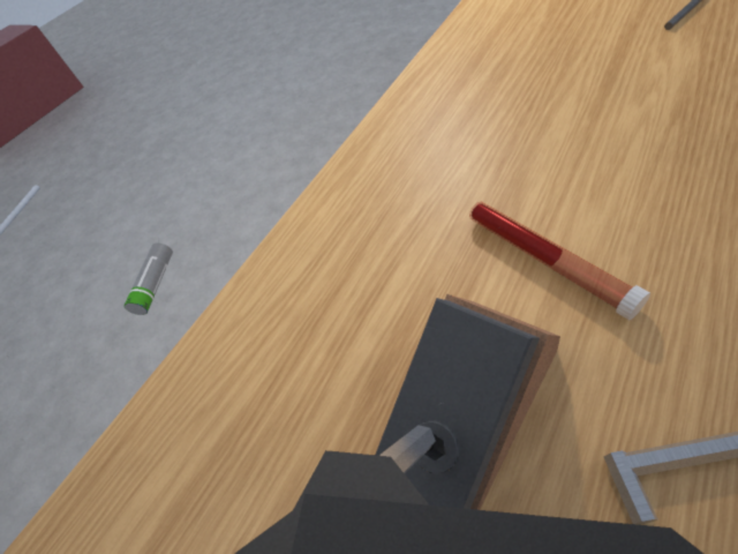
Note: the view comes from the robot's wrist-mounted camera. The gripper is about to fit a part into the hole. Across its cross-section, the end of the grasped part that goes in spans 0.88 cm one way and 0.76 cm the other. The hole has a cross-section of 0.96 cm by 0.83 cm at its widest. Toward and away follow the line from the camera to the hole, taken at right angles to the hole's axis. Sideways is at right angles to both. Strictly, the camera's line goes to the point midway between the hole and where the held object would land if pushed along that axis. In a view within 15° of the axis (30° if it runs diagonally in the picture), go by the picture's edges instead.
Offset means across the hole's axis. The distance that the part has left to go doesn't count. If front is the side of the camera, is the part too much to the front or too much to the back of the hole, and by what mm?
Too much to the front, 3.1 mm.
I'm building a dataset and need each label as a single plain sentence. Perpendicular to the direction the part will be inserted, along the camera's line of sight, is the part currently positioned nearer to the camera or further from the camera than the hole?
It is positioned nearer to the camera.
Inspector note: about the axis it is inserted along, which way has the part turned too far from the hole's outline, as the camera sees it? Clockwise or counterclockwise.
counterclockwise
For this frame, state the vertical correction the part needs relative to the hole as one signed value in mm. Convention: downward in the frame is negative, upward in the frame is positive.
-4.4 mm
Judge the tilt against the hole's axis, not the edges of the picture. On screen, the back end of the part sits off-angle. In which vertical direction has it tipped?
Down
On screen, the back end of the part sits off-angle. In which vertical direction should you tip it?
Up
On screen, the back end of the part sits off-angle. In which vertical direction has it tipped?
Down
